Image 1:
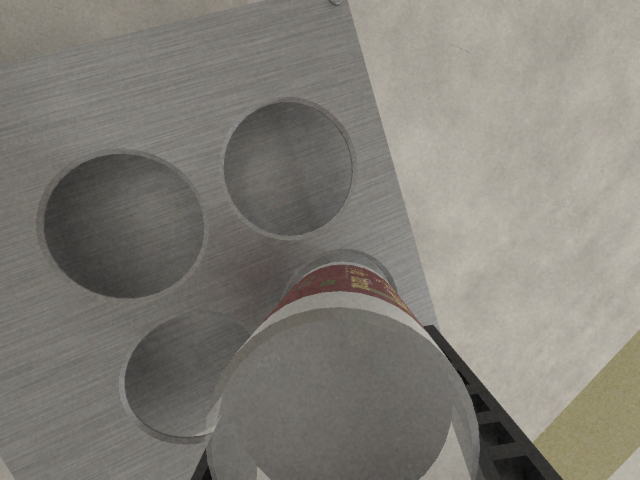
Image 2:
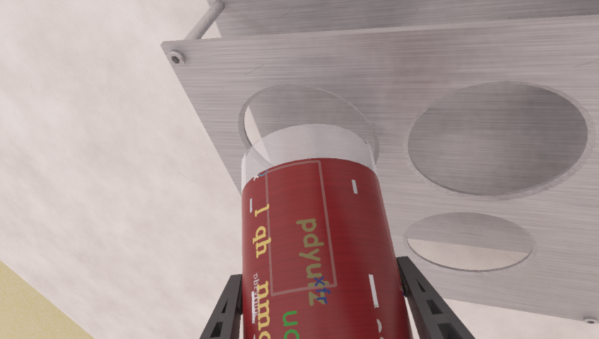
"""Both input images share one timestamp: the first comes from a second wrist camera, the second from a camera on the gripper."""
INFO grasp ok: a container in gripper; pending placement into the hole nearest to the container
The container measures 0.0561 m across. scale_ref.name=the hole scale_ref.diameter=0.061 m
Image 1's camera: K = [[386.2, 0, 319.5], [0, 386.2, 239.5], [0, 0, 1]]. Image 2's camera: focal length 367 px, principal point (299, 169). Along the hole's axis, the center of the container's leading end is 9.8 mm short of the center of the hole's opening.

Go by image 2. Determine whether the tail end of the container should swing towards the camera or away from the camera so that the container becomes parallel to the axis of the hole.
Towards
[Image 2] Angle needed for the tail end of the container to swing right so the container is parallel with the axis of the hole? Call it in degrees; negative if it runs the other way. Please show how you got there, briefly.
Leading end at (306, 160)
50 mm back along its center line: (320, 276)
If it were straight, that would be at (271, 265)
The difference has a component of 50.4 px right
At about 2.79 px/mm, that's 50.4 / 2.79 = 18.1 mm
Its tail end leans asin(18.1 / 50) = 21° that way, so its leading end points left
Final answer: -21
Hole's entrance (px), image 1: (340, 312)
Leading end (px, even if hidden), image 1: (342, 319)
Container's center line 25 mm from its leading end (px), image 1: (342, 334)
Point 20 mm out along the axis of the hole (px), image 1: (356, 326)
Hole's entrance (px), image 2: (306, 143)
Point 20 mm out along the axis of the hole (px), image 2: (294, 177)
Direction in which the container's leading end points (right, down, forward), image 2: [-0.09, -0.86, 0.50]
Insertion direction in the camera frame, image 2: [0.26, -0.75, 0.60]
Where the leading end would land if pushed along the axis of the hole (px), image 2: (312, 144)
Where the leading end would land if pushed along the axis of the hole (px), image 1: (335, 313)
